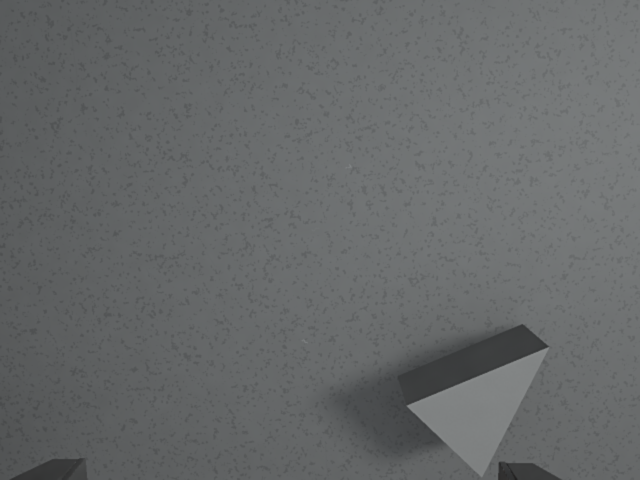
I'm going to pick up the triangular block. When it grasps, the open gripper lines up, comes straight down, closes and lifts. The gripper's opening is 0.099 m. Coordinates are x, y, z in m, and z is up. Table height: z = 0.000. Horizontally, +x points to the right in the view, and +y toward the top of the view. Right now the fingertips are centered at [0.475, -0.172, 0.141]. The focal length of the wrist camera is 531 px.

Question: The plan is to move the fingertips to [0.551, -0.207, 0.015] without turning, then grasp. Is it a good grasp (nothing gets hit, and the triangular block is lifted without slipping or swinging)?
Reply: Yes

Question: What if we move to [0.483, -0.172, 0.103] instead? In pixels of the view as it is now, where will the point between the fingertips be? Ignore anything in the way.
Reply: [327, 401]

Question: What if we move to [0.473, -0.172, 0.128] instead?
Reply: [286, 444]

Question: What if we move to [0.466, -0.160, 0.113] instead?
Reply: [267, 376]

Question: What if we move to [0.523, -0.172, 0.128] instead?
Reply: [478, 446]

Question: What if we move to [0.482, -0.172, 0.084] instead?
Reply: [323, 376]

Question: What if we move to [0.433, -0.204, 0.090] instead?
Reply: [181, 469]
